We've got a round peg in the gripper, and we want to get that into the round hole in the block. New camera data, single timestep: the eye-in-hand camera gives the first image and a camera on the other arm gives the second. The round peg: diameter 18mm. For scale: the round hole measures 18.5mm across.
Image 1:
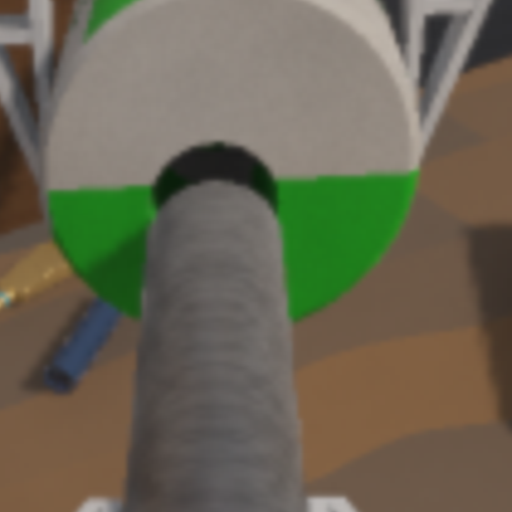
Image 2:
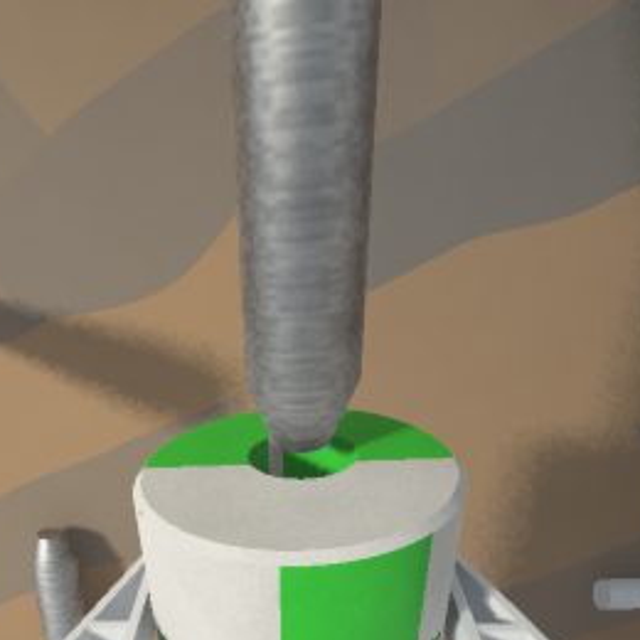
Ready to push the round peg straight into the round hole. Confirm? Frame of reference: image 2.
Yes. It's lined up and straight, so guide it straight in.
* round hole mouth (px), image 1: (213, 205)
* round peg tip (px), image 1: (213, 211)
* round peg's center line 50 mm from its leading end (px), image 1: (213, 398)
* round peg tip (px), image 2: (302, 440)
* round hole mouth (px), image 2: (302, 453)
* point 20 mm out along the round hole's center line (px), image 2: (302, 332)
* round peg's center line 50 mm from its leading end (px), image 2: (303, 62)
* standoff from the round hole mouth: 2.4 mm
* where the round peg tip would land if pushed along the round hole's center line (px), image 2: (302, 453)
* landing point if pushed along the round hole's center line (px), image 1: (213, 205)
